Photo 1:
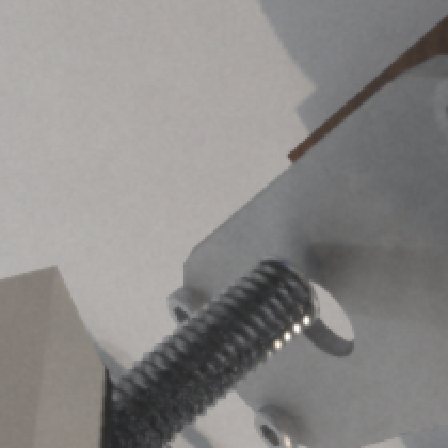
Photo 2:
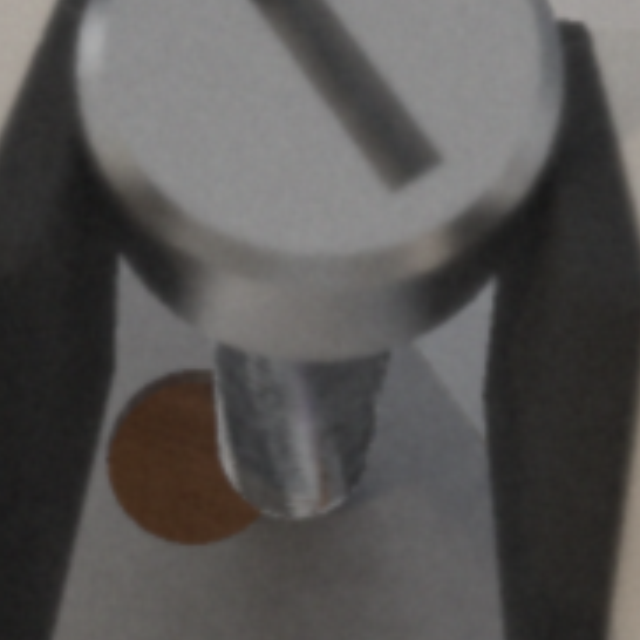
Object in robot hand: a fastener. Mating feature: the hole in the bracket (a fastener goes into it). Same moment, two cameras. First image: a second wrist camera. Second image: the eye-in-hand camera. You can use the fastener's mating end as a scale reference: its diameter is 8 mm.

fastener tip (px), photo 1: (291, 287)
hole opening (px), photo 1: (319, 318)
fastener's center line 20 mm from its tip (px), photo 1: (137, 415)
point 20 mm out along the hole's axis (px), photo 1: (170, 438)
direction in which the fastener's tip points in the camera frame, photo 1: [0.72, -0.62, 0.31]
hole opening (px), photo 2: (195, 455)
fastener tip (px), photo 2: (295, 443)
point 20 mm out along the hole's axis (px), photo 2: (200, 336)
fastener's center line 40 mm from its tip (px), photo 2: (317, 129)
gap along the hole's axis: 2.0 mm
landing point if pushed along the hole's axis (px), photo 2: (292, 454)
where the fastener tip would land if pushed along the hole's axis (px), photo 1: (306, 275)
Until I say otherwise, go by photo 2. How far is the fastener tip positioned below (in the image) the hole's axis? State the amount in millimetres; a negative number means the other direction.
-0.2
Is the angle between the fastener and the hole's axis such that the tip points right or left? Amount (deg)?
right, 2°
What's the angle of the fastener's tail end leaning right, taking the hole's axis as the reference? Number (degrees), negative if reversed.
-2
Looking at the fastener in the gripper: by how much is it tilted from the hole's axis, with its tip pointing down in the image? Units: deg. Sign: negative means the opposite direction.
0
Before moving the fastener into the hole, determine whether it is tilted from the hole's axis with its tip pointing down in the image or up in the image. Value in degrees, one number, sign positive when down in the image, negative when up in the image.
0
